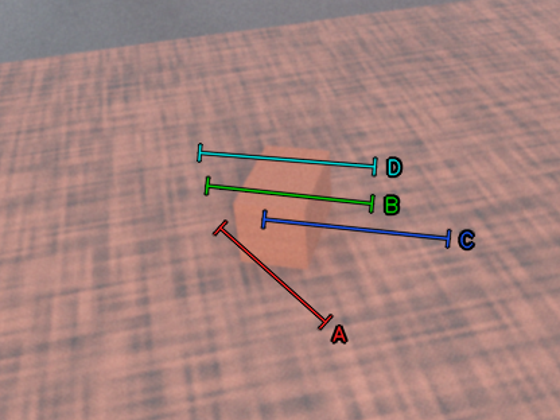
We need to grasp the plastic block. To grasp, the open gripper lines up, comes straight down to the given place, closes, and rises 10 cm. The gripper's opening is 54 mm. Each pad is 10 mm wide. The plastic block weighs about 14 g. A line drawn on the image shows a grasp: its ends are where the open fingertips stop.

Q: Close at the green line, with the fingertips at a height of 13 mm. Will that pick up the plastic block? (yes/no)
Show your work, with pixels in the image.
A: Open fingertips: (207, 185) and (371, 203)
Way in: clear.
The fingers overlap it by 9 mm from their tips.
Width at the pads: 20 mm
Once gripped, the pads press on it head-on.
Weight: about 14 g
Center of mass: (286, 205), 3 mm horizontally from the middle of where it's gripped
The pads can hold that.
Answer: yes
